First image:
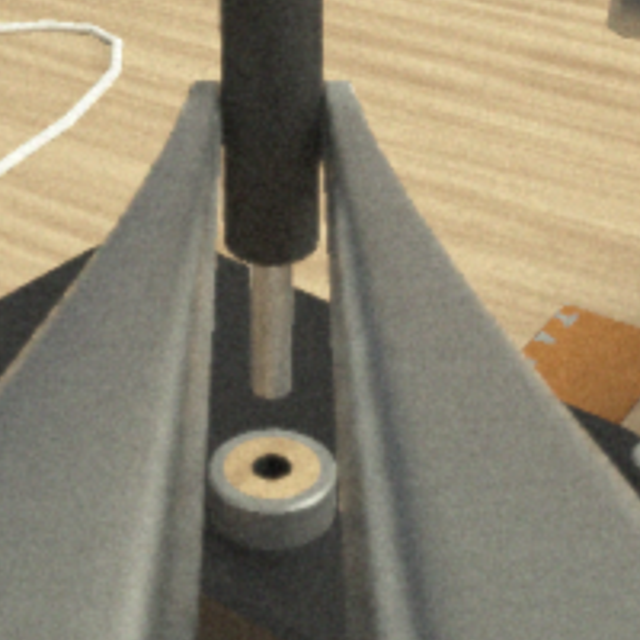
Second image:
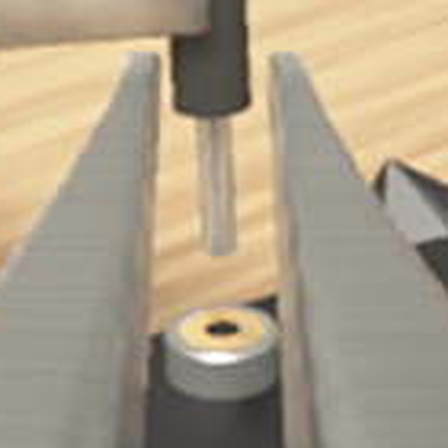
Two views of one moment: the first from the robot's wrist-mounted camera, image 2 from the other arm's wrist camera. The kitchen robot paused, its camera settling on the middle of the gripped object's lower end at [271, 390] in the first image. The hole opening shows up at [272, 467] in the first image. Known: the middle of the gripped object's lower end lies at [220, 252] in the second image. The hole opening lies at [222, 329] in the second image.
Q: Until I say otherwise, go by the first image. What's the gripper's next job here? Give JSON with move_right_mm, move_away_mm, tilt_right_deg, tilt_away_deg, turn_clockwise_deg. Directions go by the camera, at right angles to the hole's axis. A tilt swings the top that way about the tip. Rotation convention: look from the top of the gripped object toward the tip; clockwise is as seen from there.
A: {"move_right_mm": 0.1, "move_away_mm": 0.0, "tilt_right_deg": 0, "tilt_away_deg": 2, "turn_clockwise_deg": 0}

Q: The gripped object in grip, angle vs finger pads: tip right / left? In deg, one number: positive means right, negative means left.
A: 0
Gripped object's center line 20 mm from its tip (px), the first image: [271, 221]
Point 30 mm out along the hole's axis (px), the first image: [272, 219]
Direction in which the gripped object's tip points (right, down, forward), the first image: [0.00, 0.91, 0.42]
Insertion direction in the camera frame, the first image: [0.00, 0.92, 0.39]
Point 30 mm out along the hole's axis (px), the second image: [216, 89]
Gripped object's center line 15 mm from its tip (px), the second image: [213, 130]
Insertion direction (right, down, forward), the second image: [0.02, 0.96, 0.28]
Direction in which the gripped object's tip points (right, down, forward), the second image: [0.05, 0.96, 0.28]
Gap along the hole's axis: 10.1 mm
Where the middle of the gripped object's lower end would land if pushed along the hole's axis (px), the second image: [222, 329]
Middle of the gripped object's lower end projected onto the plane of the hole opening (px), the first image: [271, 467]
